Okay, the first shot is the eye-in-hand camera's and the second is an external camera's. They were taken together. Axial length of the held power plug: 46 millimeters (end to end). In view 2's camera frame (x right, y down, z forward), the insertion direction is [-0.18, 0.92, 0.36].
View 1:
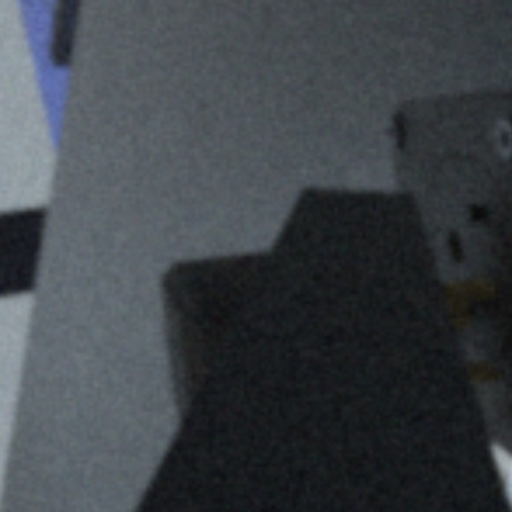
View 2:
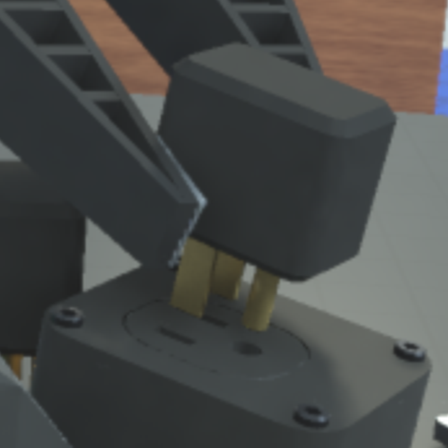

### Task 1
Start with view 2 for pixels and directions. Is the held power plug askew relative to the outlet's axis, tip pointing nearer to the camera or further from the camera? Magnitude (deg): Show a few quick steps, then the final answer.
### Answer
If it were straight, the held power plug would be seen about 69° from end-on
It's seen about 67° from end-on
Its rear end leans 69 - 67 = 2° nearer to the camera, so its tip points further from the camera
So: 2 degrees further

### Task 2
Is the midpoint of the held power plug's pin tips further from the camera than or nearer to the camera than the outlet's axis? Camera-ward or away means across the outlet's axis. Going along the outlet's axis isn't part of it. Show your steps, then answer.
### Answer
View 2: tip at (226,314), outlet at (216,337)
View 1: tip at (481,321), outlet at (469,251)
Let g be the gap along the axis, d the offset away from view 2's camera, and s the offset to the right in view 2
s ≈ 0.8 mm
In view 2 it looks 4.5 mm out along the axis: 0.93 g + 0.37 d = 4.5
In view 1 it looks 10.7 mm across the axis (down is positive): 0.97 d + 0.23 s = 10.7
Solving: g = 0.5 mm, d = 10.8 mm
So: further

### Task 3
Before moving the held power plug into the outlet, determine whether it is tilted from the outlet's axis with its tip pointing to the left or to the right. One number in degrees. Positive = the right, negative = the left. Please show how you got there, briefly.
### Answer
Tip at (226,314)
30 mm back along its center line: (266,162)
If it were straight, that would be at (260,159)
The difference has a component of 6.0 px to the right
At about 5.63 px/mm, that's 6.0 / 5.63 = 1.1 mm
Its rear end leans asin(1.1 / 30) = 2° that way, so its tip points to the left
So: -2

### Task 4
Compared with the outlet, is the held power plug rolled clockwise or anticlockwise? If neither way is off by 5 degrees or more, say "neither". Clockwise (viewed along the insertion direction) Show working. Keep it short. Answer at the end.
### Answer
Across its tip, its midline runs from (189,296) to (264,331)
Matched to the outlet, that would run from (188,297) to (265,331)
So it's rolled about 2° clockwise
So: neither
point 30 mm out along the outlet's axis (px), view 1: (278,281)
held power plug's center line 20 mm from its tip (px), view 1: (353,339)
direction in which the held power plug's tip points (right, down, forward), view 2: [-0.21, 0.90, 0.39]
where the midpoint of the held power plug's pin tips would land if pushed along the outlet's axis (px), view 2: (226,316)
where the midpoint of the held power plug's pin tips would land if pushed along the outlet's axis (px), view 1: (484,320)

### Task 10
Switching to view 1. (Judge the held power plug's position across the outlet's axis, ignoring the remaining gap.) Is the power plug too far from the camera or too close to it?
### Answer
Too close to the camera, by 1.3 mm.

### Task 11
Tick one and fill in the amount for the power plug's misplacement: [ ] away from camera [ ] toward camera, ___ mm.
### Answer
Toward camera, 1.3 mm

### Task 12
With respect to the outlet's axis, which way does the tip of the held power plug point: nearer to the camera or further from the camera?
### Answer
nearer

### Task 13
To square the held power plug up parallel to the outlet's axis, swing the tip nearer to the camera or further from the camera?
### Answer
further
